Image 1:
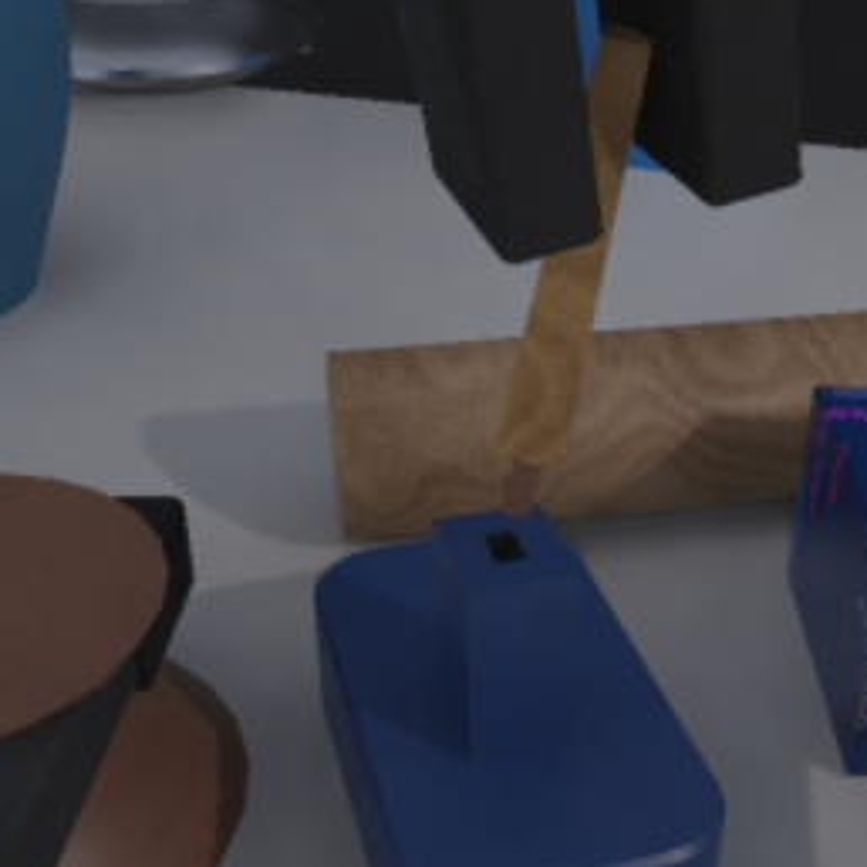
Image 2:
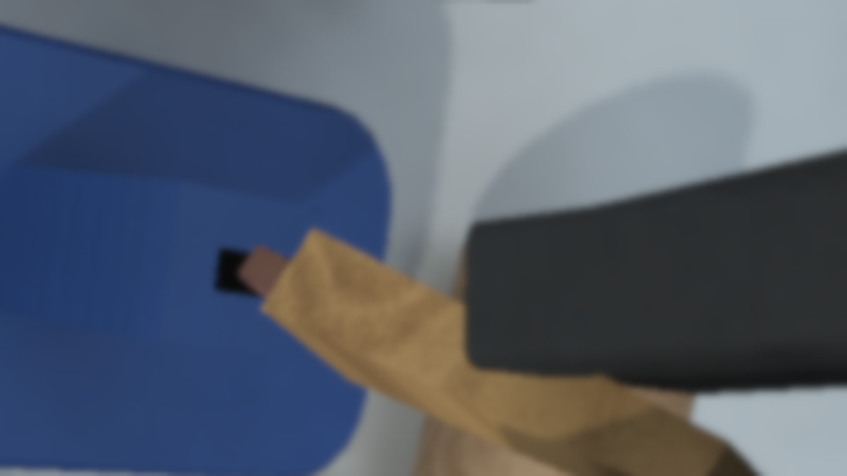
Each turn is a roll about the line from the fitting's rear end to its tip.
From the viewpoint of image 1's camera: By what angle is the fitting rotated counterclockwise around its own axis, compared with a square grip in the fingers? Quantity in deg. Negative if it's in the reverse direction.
-24
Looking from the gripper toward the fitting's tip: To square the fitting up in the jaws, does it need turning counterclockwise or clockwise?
Counterclockwise
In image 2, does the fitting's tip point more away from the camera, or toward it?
Away
